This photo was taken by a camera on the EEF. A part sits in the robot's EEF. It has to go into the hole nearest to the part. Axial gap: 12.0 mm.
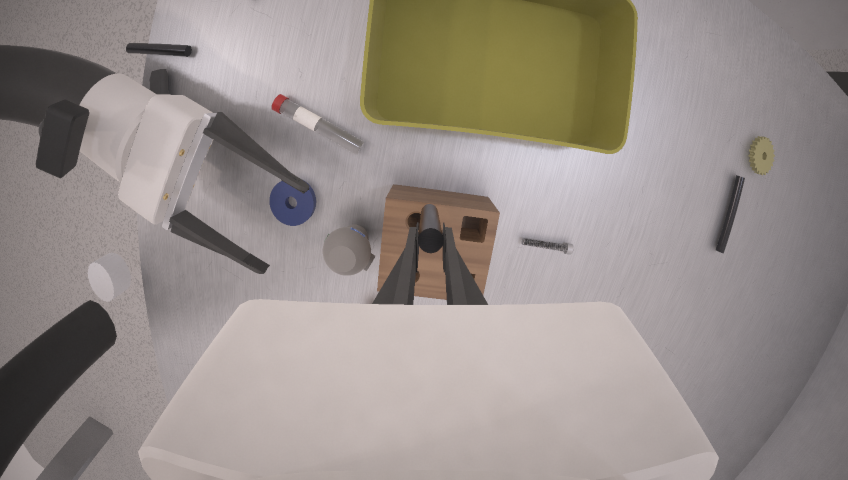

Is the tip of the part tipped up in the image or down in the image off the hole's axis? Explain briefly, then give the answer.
Tip at [429, 212]
50 mm back along its center line: [430, 227]
If it were straight, that would be at [429, 238]
The difference has a component of 10.8 px up in the image
At about 2.01 px/mm, that's 10.8 / 2.01 = 5.4 mm
Its rear end leans asin(5.4 / 50) = 6° that way, so its tip points down in the image
Answer: Down
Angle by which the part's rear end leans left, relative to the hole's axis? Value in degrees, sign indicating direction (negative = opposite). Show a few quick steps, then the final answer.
Tip at [429, 212]
50 mm back along its center line: [430, 227]
If it were straight, that would be at [429, 238]
The difference has a component of 0.6 px right
At about 2.11 px/mm, that's 0.6 / 2.11 = 0.3 mm
Its rear end leans asin(0.3 / 50) = 0° that way
Answer: 0
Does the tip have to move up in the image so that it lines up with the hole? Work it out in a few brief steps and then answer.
Tip at [429, 212], hole at [416, 222]
Gap along the axis ≈ 12.0 mm
Pushed straight in, it lands at [429, 207]
Its miss has a component of 14.5 px up in the image
Scale that way ≈ 1.5 px/mm
Offset = 14.5 / 1.5 = 9.7 mm
Answer: No
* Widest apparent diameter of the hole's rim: 18 px
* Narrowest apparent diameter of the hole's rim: 17 px
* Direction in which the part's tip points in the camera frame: [0.01, -0.22, 0.98]
